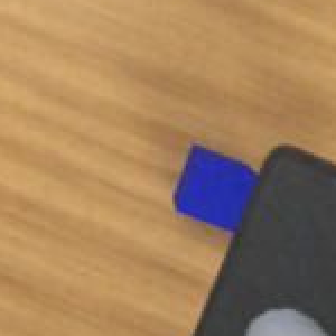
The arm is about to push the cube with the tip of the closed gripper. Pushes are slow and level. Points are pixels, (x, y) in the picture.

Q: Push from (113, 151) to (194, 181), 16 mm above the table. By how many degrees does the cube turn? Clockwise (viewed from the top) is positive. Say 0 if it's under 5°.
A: 0
